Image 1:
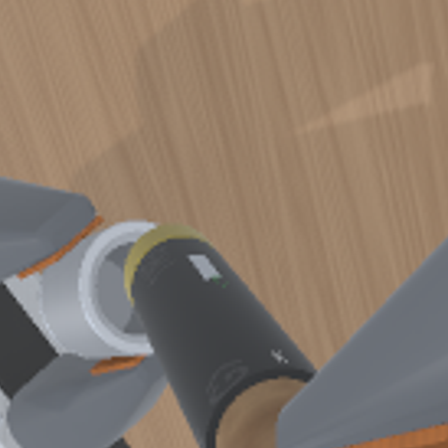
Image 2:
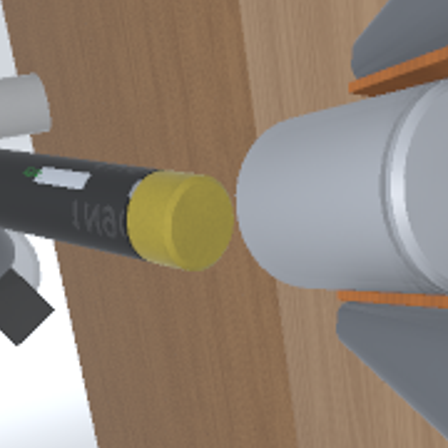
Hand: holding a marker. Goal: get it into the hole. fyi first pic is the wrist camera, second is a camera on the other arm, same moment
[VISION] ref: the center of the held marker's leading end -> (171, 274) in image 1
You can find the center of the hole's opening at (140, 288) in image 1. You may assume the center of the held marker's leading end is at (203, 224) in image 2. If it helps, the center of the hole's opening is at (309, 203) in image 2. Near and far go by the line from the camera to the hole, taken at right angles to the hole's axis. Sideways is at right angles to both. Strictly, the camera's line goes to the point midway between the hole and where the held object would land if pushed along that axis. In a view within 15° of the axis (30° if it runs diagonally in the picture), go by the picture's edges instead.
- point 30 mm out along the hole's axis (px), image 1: (190, 276)
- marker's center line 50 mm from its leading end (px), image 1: (222, 354)
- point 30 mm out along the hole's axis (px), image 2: (221, 212)
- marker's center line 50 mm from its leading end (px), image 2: (44, 196)
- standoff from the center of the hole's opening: 30.8 mm
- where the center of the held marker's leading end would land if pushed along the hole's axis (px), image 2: (291, 218)
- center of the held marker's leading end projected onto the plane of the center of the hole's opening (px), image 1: (122, 287)
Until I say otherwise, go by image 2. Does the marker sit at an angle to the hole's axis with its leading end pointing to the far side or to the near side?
far side
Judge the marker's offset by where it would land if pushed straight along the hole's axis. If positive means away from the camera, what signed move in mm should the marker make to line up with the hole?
+3.4 mm
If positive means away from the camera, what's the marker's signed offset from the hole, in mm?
-3.4 mm
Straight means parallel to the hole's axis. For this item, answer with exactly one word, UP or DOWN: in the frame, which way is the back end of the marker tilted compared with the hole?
UP
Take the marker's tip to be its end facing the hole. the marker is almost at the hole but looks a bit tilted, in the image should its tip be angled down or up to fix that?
its tip should be angled up.
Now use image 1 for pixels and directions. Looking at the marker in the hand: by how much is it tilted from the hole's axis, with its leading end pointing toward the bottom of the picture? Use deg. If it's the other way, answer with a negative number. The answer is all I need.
-14.4
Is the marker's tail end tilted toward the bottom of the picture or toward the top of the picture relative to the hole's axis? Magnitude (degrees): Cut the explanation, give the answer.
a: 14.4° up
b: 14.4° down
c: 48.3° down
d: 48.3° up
b
